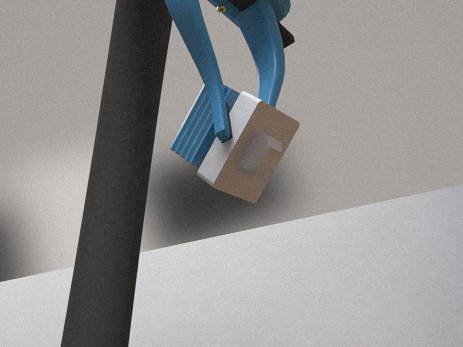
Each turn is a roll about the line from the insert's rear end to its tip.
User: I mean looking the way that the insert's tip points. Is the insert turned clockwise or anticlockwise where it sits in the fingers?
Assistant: Clockwise
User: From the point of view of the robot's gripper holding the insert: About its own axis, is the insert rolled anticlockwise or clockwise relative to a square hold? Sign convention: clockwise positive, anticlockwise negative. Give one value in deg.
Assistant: 5
